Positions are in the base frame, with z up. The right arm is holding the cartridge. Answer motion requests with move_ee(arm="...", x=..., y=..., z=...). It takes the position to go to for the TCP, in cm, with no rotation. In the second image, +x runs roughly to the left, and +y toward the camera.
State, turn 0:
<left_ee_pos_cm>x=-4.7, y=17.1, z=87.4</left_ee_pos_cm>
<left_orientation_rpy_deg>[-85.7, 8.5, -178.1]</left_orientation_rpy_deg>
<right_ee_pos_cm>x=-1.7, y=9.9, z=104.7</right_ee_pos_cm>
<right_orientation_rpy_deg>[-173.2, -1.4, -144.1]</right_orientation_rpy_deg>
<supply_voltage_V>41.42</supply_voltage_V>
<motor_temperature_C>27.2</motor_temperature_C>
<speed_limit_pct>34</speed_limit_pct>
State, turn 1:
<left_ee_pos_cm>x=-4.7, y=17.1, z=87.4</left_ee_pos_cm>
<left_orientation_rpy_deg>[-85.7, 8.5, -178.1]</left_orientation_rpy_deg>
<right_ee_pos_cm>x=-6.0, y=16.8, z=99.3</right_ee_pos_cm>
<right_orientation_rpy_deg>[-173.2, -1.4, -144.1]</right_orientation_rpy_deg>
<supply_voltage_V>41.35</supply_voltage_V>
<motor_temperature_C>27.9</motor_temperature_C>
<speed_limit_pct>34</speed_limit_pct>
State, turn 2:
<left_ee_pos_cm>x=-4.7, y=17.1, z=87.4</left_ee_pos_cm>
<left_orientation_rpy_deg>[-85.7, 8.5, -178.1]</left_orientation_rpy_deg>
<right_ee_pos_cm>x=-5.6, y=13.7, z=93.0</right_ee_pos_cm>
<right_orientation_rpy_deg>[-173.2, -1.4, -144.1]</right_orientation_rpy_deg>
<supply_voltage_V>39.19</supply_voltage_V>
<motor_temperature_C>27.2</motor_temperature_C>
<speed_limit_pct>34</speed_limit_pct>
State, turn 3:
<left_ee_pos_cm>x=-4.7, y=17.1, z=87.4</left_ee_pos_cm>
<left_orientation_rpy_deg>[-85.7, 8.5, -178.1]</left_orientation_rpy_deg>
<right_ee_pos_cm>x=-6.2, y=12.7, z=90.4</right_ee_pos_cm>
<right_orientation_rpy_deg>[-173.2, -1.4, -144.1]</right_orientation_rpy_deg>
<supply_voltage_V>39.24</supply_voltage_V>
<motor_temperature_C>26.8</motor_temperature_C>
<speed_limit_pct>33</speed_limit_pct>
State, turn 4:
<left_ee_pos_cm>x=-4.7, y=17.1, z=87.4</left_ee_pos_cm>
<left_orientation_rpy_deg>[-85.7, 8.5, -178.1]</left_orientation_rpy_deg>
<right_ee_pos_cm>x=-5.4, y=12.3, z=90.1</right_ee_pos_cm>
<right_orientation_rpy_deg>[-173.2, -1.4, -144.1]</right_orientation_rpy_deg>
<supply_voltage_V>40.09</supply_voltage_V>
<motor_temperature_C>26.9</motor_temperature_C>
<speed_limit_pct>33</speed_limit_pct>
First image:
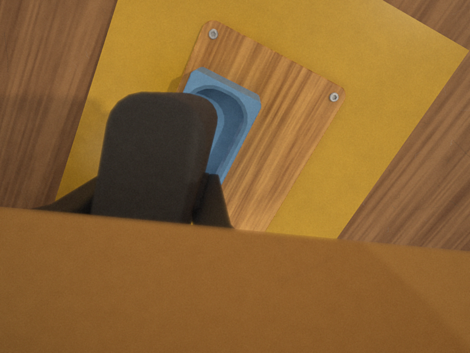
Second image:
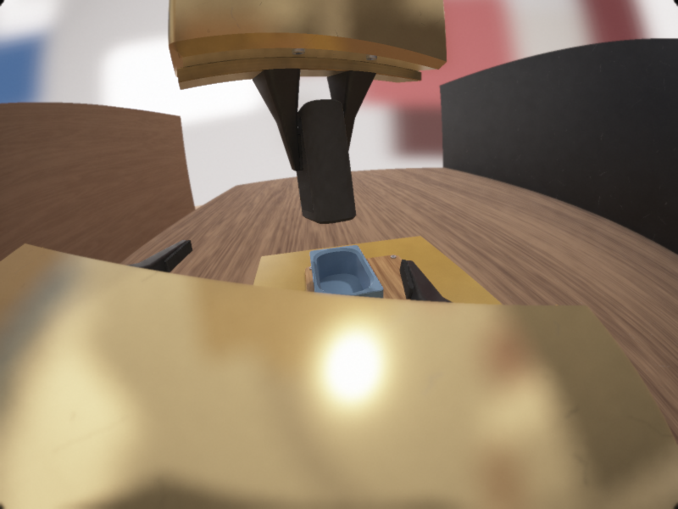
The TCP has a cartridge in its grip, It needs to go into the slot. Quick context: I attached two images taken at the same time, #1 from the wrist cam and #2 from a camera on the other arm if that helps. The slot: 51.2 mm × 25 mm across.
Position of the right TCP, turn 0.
x=-1.7, y=9.9, z=104.7
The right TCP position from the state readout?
x=-5.4, y=12.3, z=90.1
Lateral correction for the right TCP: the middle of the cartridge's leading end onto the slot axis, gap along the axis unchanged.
move_ee(arm="right", x=-5.9, y=12.4, z=90.1)
